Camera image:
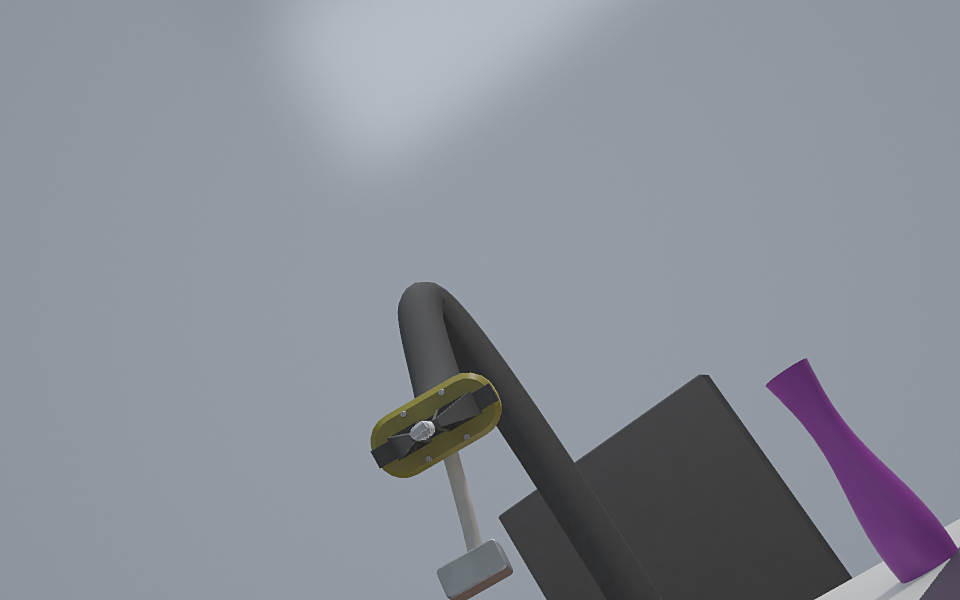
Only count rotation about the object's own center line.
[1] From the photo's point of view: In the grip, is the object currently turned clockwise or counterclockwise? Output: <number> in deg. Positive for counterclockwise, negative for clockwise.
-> 8.6

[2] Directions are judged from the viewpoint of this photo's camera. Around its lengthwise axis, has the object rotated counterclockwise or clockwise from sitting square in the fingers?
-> Counterclockwise

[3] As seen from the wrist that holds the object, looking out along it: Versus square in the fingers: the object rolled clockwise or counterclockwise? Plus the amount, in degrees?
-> 8.6° clockwise
